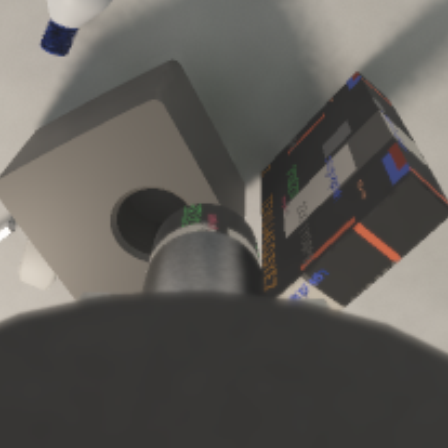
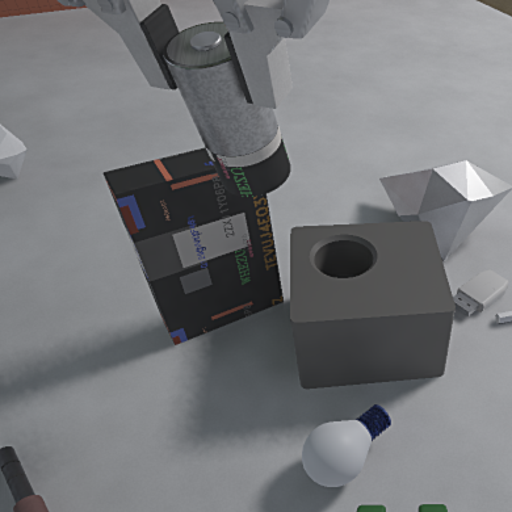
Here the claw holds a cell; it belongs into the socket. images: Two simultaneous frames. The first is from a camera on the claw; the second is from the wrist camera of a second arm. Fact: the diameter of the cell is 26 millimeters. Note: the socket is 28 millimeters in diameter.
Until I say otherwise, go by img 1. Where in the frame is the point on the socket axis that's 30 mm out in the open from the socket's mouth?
(140, 277)
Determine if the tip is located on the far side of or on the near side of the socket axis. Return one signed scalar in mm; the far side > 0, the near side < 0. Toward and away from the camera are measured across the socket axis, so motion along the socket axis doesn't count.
-30.3
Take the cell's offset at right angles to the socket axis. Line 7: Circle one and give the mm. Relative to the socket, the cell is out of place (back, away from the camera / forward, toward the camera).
Forward, toward the camera, 30.3 mm
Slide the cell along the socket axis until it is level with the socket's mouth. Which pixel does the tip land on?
(217, 159)
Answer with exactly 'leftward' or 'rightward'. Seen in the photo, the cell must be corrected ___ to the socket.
leftward
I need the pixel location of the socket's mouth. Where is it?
(154, 226)
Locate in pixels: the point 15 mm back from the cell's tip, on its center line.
(204, 279)
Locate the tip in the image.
(205, 252)
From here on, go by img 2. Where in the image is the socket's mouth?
(343, 255)
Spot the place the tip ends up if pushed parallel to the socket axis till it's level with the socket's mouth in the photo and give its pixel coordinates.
(274, 278)
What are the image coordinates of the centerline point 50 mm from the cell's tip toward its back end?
(206, 43)
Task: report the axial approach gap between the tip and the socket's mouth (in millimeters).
53.7 mm
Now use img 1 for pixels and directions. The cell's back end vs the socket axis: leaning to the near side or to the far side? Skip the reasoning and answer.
Near side
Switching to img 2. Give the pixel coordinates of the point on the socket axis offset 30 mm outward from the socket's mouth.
(341, 202)
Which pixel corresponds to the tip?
(256, 173)
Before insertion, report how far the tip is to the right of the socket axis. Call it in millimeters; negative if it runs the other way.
-32.1
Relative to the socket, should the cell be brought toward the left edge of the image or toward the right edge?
It should be brought toward the right edge.
